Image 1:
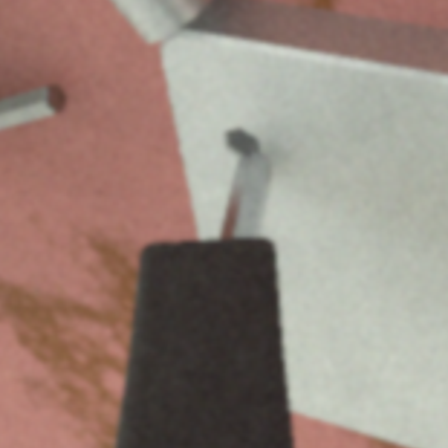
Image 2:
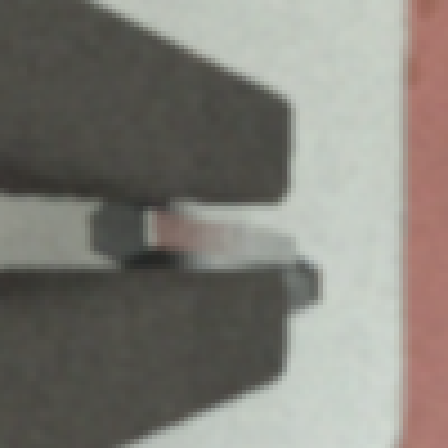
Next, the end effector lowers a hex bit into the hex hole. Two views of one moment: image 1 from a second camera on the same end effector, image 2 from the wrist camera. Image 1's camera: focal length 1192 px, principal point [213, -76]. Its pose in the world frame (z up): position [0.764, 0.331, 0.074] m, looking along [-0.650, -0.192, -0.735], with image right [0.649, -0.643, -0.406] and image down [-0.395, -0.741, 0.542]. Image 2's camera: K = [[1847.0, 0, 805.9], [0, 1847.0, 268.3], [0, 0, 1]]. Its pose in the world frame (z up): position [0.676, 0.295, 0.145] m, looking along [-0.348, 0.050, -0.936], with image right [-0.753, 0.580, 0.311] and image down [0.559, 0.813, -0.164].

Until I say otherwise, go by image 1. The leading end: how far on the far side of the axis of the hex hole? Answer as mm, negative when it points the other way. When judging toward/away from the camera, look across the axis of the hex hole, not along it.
1.5
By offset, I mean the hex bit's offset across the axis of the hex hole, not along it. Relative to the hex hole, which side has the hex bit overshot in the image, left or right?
Right
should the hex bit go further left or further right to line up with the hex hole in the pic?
further left
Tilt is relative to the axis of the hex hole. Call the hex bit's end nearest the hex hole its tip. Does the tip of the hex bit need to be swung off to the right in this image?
Yes.
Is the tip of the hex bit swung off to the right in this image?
No.
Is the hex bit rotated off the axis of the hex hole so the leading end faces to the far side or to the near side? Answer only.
Far side
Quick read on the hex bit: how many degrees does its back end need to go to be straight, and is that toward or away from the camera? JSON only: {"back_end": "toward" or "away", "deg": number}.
{"back_end": "away", "deg": 14}
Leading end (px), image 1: [255, 165]
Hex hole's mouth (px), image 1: [242, 144]
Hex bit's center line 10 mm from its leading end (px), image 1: [244, 214]
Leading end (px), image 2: [272, 253]
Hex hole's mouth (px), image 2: [292, 284]
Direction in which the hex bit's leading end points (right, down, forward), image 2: [-0.04, 0.03, 1.00]
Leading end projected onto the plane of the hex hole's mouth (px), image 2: [272, 255]
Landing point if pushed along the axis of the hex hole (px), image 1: [257, 161]
